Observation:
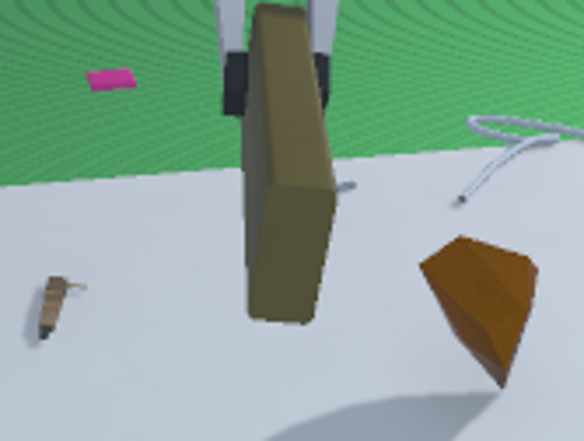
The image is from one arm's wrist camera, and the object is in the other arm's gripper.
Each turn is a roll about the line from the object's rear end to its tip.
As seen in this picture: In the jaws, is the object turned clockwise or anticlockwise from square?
clockwise
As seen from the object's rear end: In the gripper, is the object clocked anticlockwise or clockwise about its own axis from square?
anticlockwise
